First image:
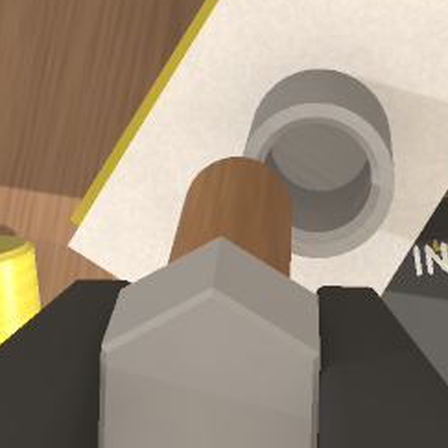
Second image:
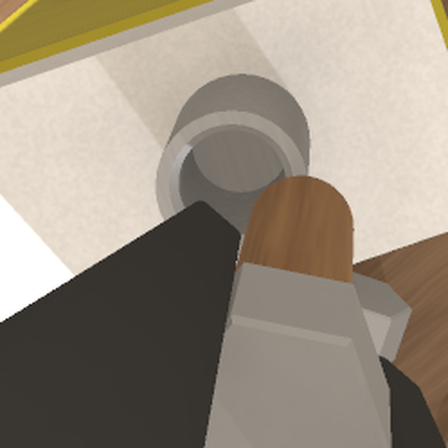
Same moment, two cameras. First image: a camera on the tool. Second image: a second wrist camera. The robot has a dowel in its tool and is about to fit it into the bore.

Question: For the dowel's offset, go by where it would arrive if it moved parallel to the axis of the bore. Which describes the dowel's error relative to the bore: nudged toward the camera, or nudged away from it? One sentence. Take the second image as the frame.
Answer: It's nudged away from the camera.
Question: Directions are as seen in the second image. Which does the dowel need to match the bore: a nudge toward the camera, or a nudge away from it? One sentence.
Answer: It needs a nudge toward the camera.
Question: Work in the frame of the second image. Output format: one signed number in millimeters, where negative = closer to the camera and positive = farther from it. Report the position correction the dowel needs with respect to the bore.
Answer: -2.5
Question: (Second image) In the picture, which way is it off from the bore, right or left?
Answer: right
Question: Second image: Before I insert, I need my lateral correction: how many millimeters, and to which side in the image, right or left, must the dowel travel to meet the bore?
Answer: 8.6 mm, left
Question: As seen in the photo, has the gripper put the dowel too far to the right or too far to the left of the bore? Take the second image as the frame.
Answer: It has put it too far to the right.
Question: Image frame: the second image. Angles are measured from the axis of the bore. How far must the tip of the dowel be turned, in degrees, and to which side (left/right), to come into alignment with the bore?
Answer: 2 degrees, left
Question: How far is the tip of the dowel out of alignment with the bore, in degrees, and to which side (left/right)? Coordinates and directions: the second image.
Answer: 2 degrees, right
